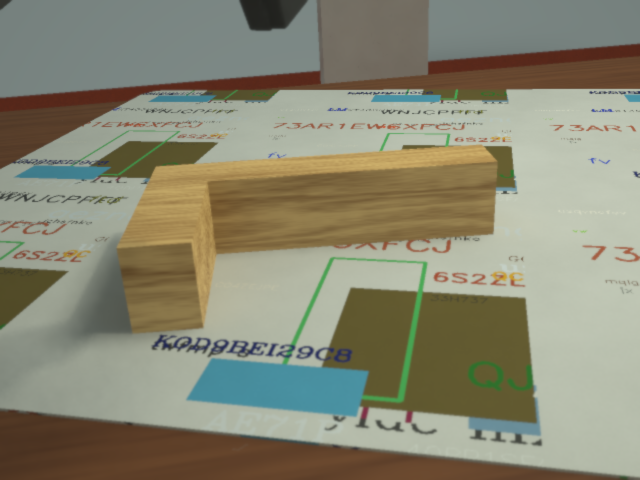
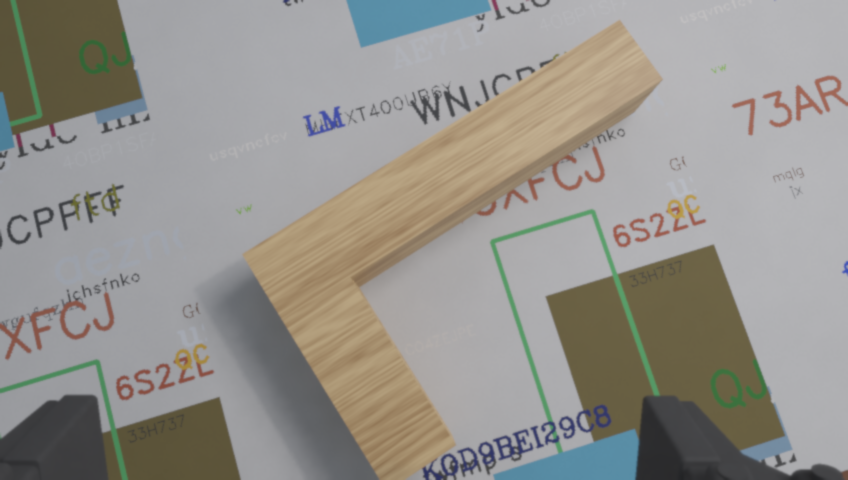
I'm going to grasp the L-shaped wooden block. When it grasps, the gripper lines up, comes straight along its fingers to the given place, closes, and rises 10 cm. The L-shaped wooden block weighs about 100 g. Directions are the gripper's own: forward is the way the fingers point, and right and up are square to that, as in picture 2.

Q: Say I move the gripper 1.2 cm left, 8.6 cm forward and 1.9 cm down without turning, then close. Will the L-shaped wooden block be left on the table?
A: No.

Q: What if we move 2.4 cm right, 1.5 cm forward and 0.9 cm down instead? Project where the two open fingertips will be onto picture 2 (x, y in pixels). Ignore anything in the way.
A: (243, 445) and (720, 446)

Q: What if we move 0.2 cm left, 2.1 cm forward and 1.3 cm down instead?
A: (139, 447) and (598, 448)
